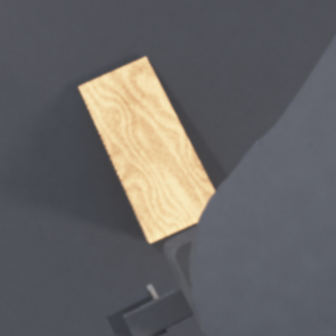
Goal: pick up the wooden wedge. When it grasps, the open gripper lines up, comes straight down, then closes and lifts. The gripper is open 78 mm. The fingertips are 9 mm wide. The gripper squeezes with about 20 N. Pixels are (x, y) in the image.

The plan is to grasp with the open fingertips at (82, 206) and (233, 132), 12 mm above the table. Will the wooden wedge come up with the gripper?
Yes.
